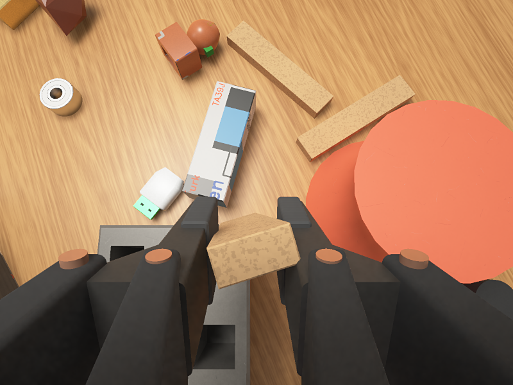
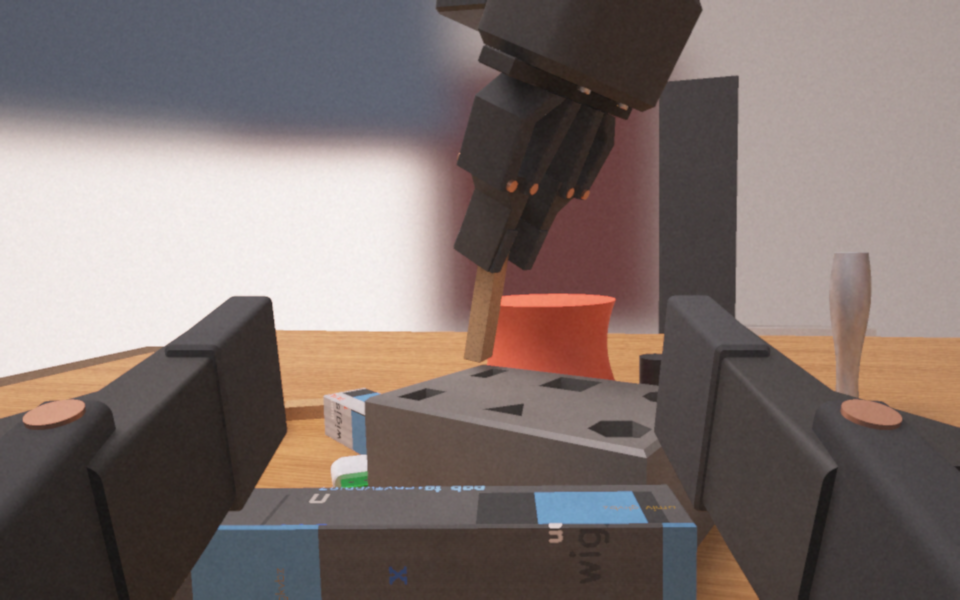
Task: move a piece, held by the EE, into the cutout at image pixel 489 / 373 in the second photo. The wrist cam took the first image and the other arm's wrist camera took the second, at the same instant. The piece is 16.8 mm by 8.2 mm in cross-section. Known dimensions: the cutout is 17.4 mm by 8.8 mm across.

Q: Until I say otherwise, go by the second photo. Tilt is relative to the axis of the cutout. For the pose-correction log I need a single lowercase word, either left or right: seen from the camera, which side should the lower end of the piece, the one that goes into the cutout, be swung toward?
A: right
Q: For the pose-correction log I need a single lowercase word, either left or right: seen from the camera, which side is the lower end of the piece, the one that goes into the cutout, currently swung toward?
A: left
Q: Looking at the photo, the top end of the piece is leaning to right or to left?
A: right
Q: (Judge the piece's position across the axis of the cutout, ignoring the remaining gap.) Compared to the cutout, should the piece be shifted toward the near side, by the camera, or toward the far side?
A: Toward the near side, 17.8 mm.
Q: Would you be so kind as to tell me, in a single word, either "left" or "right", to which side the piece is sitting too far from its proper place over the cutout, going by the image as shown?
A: left
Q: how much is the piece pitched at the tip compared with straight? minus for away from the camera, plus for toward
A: -2°
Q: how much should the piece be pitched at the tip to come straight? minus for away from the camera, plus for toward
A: +2°
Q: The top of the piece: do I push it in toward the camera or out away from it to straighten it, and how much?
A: Out away from the camera, 2 degrees
